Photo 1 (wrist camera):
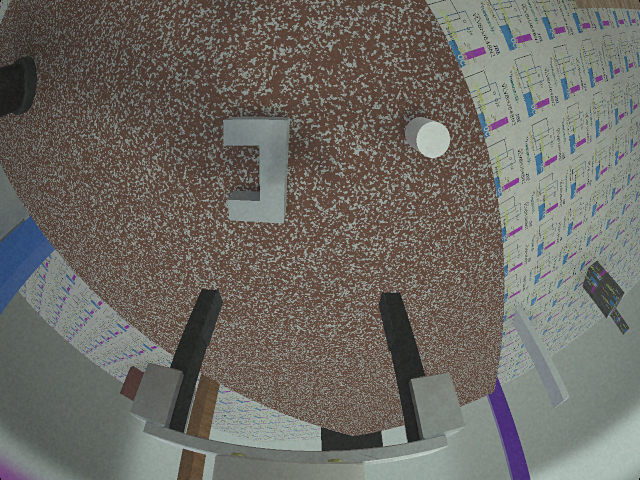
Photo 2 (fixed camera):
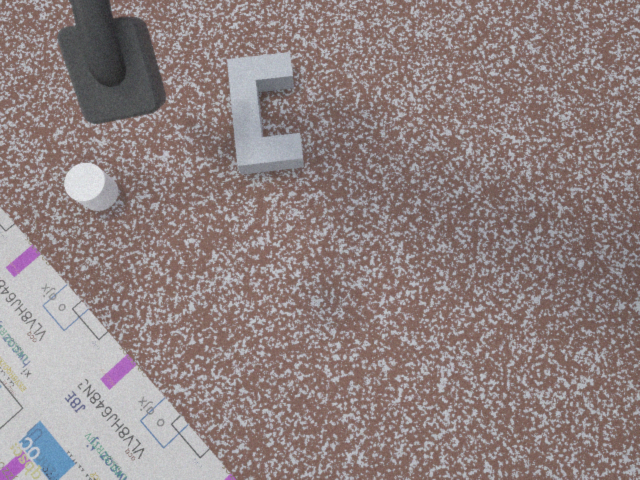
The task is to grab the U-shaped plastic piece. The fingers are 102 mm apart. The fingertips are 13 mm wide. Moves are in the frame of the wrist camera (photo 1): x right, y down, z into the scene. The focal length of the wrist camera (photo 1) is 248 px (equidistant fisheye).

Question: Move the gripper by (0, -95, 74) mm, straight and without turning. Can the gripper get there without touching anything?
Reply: Yes.

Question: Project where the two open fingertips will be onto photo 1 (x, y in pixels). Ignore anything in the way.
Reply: (252, 177) and (360, 177)

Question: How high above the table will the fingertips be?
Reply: 10 mm
